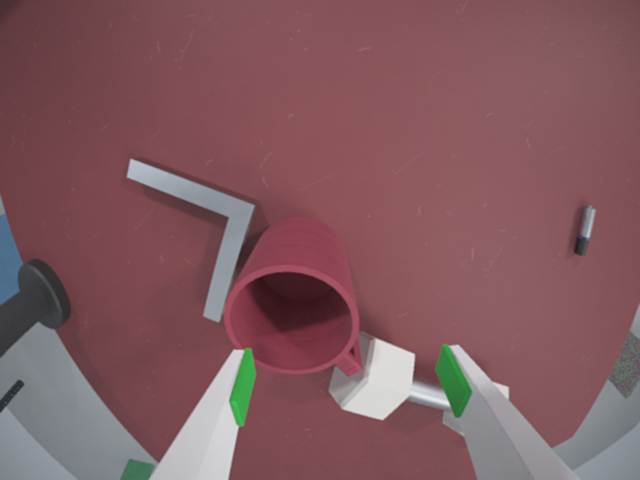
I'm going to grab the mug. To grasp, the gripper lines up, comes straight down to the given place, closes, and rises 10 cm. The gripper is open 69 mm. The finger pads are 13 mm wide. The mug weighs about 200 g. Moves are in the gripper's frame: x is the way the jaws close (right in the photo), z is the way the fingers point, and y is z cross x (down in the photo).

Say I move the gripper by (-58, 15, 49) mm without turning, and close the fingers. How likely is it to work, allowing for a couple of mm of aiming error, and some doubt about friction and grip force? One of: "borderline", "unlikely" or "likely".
borderline

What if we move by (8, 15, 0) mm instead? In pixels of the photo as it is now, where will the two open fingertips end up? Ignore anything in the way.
(278, 389) and (446, 381)

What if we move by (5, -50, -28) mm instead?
(222, 275) and (530, 270)

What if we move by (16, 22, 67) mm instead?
(306, 311) and (419, 309)

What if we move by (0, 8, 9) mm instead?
(260, 360) and (427, 357)

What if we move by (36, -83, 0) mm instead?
(365, 112) and (562, 140)

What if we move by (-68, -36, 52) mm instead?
(145, 226) and (271, 225)

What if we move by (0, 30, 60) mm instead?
(278, 328) and (396, 327)

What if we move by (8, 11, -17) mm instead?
(272, 415) and (464, 404)
